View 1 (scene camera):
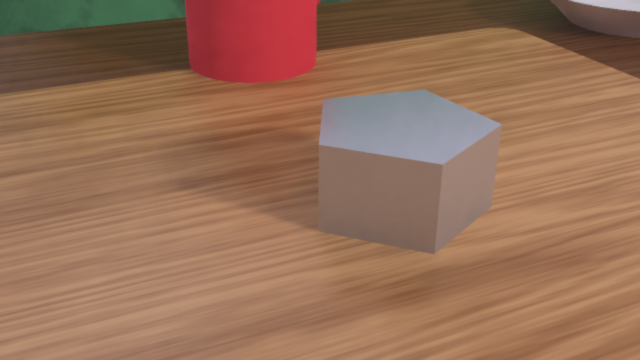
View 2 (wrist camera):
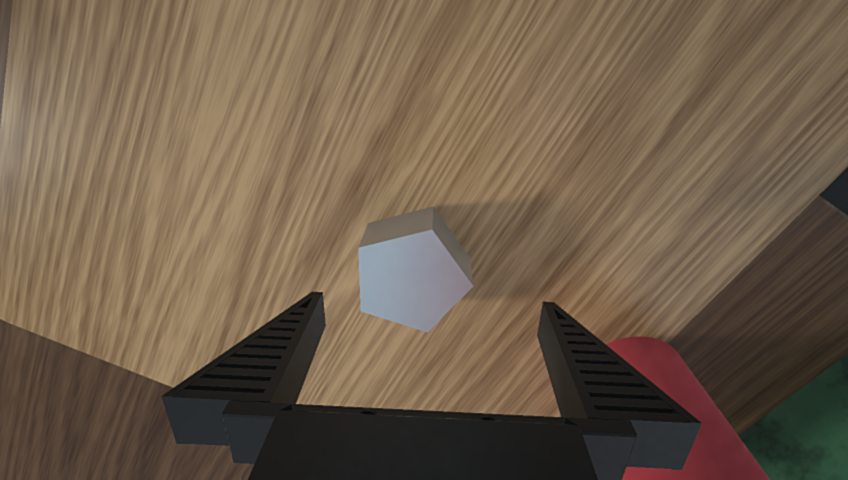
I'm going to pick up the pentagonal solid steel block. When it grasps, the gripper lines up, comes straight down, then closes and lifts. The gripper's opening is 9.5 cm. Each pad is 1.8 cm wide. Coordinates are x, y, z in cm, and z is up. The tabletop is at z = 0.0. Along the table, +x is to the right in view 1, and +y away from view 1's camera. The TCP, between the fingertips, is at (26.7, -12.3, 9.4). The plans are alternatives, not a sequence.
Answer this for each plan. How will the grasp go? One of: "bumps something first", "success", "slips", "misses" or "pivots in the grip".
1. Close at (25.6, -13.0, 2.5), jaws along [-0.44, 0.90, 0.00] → slips
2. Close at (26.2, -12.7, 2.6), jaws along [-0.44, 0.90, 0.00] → slips
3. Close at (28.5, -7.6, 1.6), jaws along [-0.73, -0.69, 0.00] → slips
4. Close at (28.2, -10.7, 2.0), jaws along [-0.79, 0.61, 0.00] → success
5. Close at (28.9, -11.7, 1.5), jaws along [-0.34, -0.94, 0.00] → success
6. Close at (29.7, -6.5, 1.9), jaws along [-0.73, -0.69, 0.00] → bumps something first
